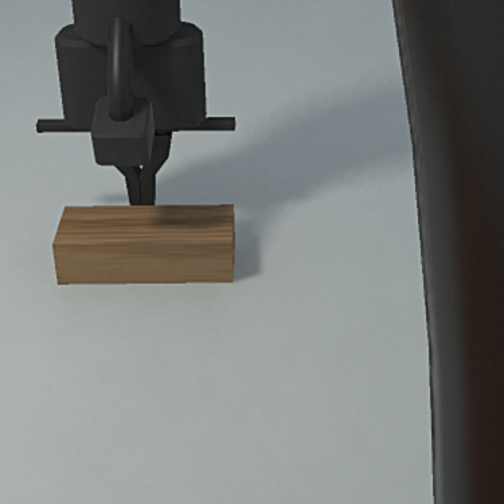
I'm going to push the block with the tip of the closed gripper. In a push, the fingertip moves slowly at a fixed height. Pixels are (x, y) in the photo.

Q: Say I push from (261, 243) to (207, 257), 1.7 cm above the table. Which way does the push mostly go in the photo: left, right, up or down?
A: left

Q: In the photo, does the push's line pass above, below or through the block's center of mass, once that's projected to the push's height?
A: Below it

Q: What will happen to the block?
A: It slides, and turns clockwise by about 15° (seen from above).
